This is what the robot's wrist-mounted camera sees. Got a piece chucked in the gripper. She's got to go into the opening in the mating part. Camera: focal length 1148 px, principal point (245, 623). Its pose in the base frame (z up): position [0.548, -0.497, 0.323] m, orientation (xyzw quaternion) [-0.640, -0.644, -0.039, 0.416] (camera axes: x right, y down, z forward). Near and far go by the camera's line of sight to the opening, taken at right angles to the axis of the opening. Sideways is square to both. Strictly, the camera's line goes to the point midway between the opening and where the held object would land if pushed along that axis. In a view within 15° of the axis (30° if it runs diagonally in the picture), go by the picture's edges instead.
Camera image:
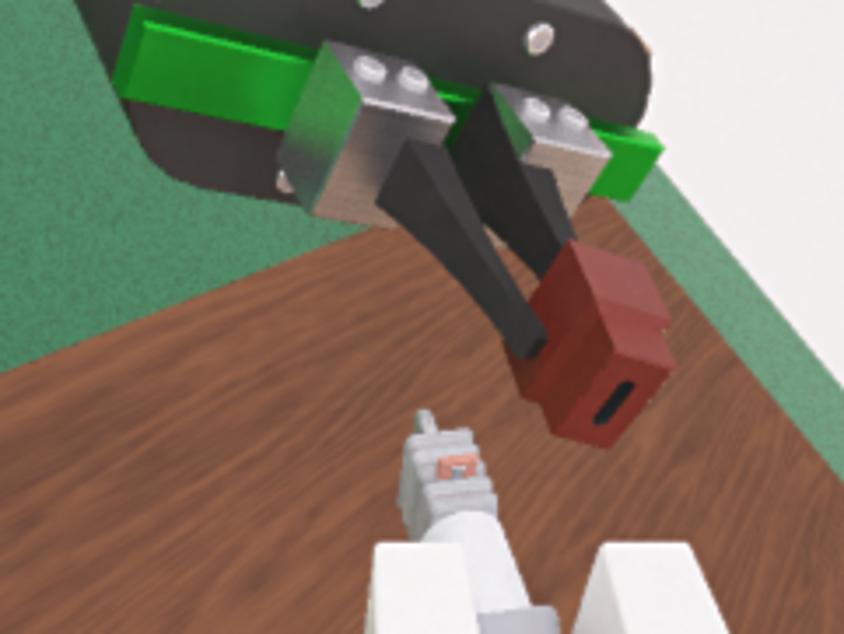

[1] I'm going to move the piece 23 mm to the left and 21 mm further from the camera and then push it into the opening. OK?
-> No. That move goes the wrong way. Tilt the piece's tail end 3° to the left and 4° nearer to the camera, pivoting on its tip. Roll it 22° clockwise, as seen from its tail end. Shift the piece 23 mm to the right and 21 mm further from the camera. Then guide it straight in.

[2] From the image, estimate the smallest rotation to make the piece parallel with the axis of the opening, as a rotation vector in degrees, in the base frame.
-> [1, 1, -5]

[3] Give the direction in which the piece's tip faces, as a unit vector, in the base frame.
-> [-0.99, 0.09, -0.10]

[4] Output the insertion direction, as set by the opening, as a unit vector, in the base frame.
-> [-0.98, 0.17, -0.08]

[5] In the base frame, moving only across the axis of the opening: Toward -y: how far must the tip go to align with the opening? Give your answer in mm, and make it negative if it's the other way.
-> -30

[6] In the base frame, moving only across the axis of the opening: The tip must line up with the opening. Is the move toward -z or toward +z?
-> +z
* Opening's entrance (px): (613, 403)
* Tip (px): (420, 431)
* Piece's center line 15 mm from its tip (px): (453, 525)
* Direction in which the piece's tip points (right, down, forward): [-0.15, -0.79, 0.60]
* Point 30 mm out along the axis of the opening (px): (684, 570)
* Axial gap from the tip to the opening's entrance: 15 mm
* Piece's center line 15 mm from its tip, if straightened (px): (443, 523)
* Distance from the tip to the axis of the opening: 31 mm
